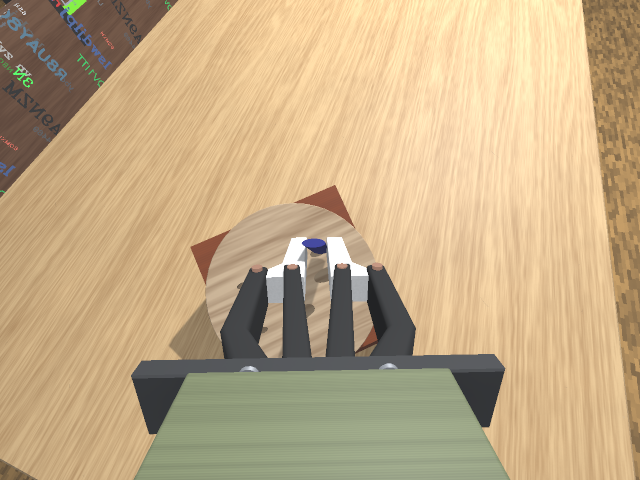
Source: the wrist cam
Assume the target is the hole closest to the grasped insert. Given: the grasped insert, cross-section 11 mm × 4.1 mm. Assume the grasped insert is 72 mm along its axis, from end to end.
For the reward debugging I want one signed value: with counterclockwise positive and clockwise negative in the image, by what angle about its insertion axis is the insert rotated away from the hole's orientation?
-23°

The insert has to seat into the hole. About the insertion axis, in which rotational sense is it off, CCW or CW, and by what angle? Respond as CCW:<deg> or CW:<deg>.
CW:23

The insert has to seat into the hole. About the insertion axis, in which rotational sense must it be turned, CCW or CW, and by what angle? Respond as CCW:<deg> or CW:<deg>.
CCW:23

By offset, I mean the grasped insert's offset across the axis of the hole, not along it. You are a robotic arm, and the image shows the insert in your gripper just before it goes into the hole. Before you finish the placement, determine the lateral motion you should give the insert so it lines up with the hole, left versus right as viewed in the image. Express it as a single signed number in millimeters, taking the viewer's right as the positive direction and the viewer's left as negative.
-1.5 mm

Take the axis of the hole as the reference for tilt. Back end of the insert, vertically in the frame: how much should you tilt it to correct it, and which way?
2°, up

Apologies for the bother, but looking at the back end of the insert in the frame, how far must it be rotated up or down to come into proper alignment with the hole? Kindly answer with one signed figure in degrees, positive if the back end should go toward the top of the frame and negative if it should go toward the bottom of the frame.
+2°

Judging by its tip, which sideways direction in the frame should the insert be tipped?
Left

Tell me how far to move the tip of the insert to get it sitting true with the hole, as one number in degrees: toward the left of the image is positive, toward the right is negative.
4°

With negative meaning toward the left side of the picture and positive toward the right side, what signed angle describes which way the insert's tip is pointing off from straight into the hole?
+4°
